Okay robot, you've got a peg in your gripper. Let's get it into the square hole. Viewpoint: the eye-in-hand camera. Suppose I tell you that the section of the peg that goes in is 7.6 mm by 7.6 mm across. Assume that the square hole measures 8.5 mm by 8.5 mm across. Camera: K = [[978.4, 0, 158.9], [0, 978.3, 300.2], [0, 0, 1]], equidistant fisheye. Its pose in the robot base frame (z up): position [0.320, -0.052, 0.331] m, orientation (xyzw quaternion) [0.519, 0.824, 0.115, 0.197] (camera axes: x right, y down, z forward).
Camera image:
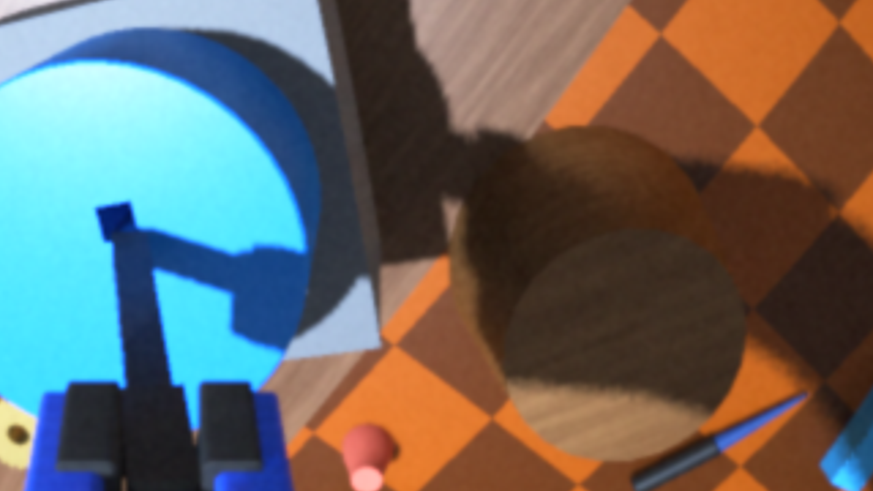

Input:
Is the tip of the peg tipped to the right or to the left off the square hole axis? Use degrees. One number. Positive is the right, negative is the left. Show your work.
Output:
Tip at [129, 247]
50 mm back along its center line: [148, 386]
If it were straight, that would be at [60, 350]
The difference has a component of 83.3 px to the right
At about 5.74 px/mm, that's 83.3 / 5.74 = 14.5 mm
Its tail end leans asin(14.5 / 50) = 17° that way, so its tip points to the left
Answer: -17

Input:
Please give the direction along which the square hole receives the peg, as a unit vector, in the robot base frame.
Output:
[0.00, 0.00, -1.00]

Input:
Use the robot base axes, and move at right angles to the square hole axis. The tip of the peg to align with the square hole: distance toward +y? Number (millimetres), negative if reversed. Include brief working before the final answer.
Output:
Move to the right ≈ -3.5 mm, along [-0.39, 0.92, 0.00]
Move toward the bottom of the picture ≈ -4.5 mm, along [0.92, 0.39, 0.00]
y: -3.5 × 0.92 + -4.5 × 0.39 = -5.0 mm
Answer: -5.0

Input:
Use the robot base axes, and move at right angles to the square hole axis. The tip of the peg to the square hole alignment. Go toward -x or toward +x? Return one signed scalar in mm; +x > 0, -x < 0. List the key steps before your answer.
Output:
Move to the right ≈ -3.5 mm, along [-0.39, 0.92, 0.00]
Move toward the bottom of the picture ≈ -4.5 mm, along [0.92, 0.39, 0.00]
x: -3.5 × -0.39 + -4.5 × 0.92 = -2.8 mm
Answer: -2.8

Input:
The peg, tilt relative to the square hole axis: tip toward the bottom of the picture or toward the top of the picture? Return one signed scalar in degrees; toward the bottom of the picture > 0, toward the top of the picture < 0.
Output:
-8

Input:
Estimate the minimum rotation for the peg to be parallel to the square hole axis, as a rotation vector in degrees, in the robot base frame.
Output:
[19, 0, 0]

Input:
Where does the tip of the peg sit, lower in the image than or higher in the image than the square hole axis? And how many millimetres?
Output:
Lower, 4.5 mm

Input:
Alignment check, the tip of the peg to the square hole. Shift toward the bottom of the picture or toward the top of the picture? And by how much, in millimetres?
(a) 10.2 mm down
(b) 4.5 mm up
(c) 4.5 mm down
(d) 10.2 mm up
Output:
b

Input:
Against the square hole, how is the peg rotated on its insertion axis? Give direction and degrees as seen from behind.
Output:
Clockwise 14°

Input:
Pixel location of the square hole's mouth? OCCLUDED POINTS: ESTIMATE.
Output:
[117, 222]

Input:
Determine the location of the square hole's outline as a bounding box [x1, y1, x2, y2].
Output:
[94, 200, 140, 243]

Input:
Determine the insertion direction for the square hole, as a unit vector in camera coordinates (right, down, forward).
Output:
[0.21, -0.39, 0.90]

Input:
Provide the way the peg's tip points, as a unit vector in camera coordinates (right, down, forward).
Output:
[-0.09, -0.52, 0.85]

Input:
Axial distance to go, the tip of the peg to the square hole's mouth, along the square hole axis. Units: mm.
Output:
3.2 mm

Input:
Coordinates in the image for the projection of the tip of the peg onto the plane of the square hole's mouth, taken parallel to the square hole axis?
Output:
[133, 242]
